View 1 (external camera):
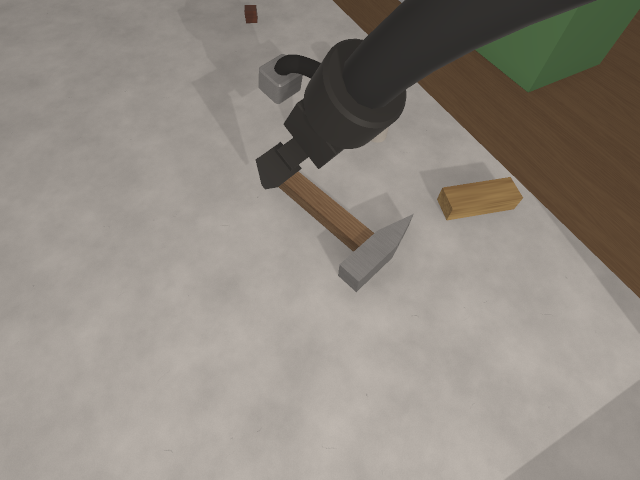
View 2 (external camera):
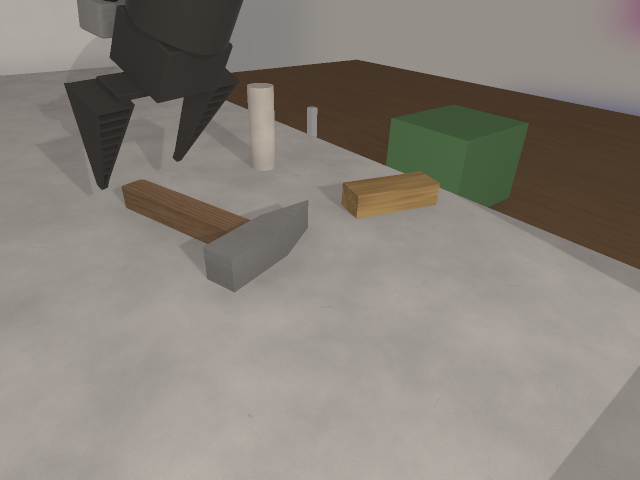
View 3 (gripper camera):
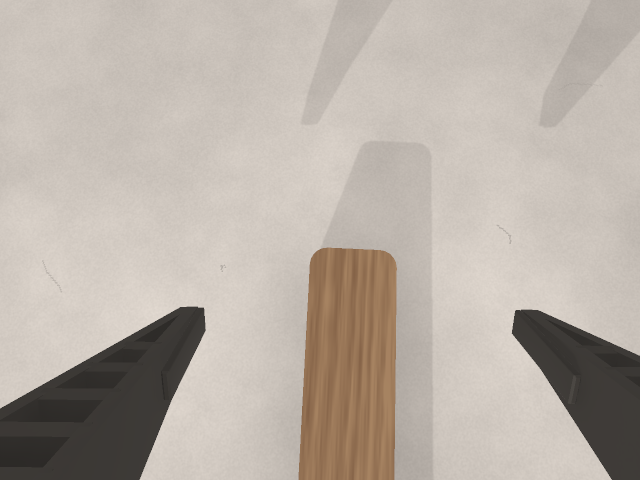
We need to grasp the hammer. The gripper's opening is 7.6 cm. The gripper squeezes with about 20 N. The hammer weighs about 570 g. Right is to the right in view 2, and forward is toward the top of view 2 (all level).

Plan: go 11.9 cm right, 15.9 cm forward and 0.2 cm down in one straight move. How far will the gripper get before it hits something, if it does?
About 7.9 cm
